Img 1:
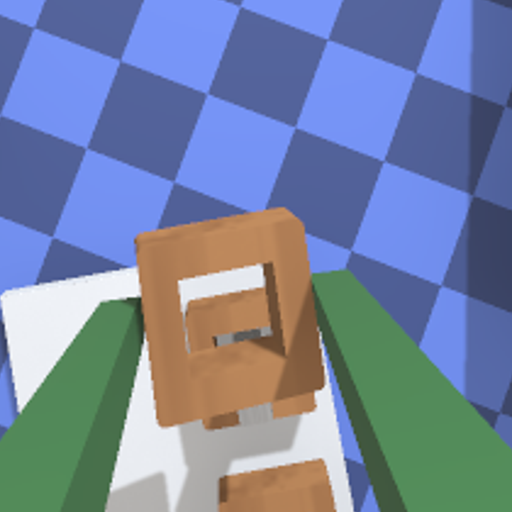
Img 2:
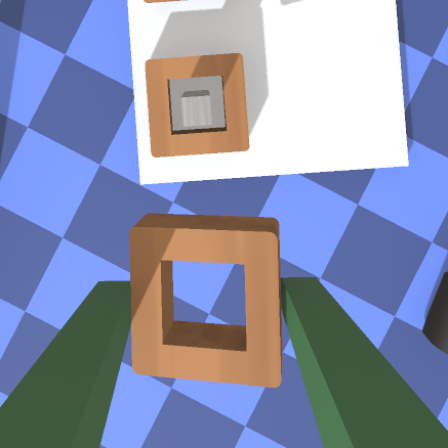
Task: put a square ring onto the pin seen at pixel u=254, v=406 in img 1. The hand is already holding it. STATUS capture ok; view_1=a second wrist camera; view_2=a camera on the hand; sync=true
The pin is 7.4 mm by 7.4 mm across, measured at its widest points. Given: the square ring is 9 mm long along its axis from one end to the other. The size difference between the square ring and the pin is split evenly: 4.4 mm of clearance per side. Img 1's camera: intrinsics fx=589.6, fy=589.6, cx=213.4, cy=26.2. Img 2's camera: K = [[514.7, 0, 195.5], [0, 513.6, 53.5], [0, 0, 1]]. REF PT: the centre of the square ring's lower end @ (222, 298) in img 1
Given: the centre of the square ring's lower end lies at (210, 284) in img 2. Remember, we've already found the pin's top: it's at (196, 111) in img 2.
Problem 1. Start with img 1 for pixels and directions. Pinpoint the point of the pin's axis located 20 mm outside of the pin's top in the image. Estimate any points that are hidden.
(260, 471)

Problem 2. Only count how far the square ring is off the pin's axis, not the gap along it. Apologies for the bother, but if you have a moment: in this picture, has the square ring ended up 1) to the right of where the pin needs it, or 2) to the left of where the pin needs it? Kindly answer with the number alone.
2

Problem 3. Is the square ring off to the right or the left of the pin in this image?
The left

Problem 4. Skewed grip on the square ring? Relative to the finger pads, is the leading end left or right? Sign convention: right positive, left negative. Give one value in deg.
-10

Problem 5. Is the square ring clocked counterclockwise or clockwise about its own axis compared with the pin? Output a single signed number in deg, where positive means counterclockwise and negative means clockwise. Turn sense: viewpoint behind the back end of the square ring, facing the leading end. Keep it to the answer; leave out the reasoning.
-3

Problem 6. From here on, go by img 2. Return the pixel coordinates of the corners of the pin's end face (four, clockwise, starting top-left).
(180, 97), (209, 95), (212, 124), (182, 126)

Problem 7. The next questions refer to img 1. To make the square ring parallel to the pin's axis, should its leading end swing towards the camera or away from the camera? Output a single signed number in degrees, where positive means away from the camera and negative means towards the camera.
-1

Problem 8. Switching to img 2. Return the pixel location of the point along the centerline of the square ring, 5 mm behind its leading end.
(206, 294)

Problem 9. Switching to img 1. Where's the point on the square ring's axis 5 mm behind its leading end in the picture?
(227, 309)

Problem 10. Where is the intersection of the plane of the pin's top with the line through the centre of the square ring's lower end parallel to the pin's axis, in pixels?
(222, 253)

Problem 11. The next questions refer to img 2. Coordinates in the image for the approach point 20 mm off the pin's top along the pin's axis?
(195, 119)

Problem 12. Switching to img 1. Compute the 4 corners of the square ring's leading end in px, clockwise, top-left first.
(133, 233), (287, 205), (308, 361), (154, 397)

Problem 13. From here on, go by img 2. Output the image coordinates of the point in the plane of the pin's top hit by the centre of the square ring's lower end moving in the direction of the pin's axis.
(209, 243)

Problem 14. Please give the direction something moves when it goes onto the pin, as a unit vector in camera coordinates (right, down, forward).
[0.01, 0.02, 1.00]

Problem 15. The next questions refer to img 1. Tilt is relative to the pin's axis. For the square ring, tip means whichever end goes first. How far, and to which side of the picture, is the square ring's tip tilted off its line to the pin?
10° to the left

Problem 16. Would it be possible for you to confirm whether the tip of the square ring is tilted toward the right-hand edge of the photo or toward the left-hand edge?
It is tilted toward the left-hand edge.

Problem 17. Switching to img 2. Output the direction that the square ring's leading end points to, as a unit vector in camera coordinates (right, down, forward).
[0.19, 0.01, 0.98]

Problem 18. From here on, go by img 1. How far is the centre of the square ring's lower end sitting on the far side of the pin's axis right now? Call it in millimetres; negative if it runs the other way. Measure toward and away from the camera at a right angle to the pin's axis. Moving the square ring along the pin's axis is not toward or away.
-33.3

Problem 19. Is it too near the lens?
Yes

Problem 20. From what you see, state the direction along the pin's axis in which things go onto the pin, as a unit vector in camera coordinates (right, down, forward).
[0.01, 0.04, 1.00]
